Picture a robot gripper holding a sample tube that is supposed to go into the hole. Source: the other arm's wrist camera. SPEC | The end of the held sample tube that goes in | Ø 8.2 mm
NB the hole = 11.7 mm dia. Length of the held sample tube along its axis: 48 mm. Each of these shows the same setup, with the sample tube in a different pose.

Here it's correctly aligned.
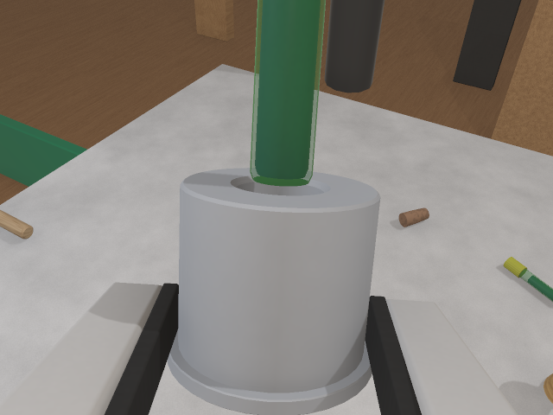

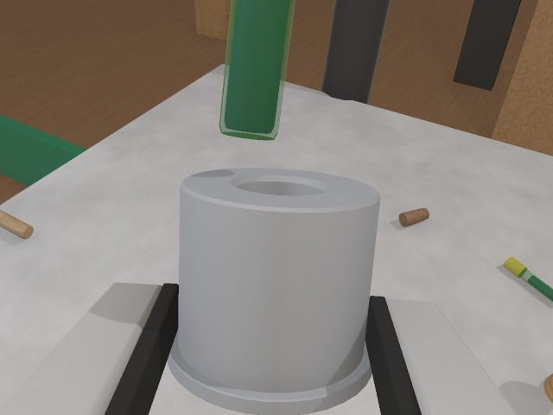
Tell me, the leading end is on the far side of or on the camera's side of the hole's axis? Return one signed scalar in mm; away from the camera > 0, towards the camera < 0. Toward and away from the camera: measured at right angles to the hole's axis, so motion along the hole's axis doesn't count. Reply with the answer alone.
5

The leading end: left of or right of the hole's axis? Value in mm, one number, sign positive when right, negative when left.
-5
